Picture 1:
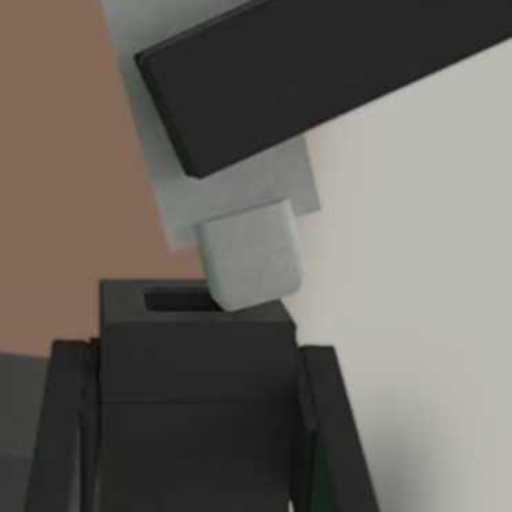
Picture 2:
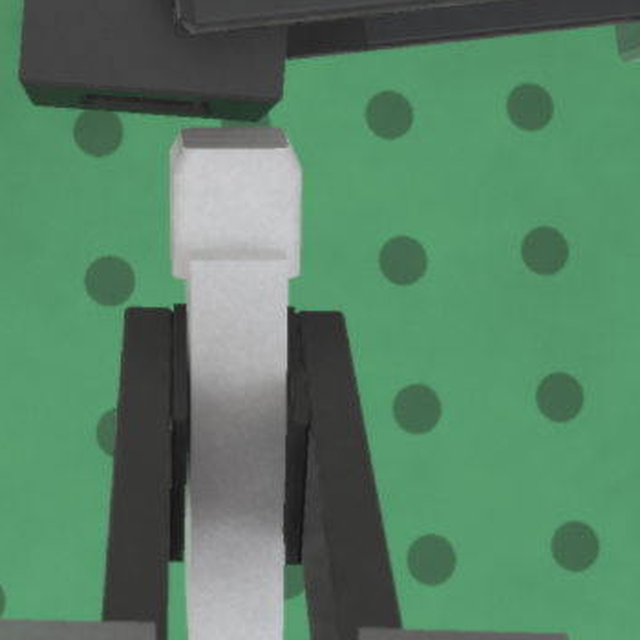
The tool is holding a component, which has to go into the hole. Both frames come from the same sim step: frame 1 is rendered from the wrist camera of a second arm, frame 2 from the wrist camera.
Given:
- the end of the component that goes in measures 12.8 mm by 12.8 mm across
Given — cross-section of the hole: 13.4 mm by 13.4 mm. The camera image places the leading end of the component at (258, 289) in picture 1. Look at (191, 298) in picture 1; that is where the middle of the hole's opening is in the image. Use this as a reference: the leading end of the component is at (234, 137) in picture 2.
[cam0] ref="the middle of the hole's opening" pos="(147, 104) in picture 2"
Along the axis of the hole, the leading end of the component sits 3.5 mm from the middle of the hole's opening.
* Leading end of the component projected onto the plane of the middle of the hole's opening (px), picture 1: (257, 314)
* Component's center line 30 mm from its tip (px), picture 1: (204, 77)
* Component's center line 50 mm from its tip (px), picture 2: (231, 586)

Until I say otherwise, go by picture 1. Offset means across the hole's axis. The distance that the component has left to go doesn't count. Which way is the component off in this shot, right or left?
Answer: It's off to the right.

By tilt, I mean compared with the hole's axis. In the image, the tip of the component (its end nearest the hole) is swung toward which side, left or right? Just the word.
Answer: right

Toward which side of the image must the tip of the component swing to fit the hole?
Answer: Left

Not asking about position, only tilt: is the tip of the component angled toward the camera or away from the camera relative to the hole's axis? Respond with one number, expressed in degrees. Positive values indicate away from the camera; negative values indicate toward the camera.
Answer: 6.8

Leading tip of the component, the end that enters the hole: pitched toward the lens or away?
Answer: Away

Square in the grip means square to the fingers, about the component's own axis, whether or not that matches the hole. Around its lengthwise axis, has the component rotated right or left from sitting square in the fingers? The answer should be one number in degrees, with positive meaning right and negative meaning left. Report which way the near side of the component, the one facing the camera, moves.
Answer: -1.3

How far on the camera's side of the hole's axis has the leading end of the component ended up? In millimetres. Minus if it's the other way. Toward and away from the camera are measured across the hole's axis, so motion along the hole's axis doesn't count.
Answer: 7.9

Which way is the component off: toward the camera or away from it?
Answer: Toward the camera, 7.9 mm.
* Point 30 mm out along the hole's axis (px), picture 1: (195, 87)
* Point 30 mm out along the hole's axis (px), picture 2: (127, 386)
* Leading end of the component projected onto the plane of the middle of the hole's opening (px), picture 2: (236, 103)
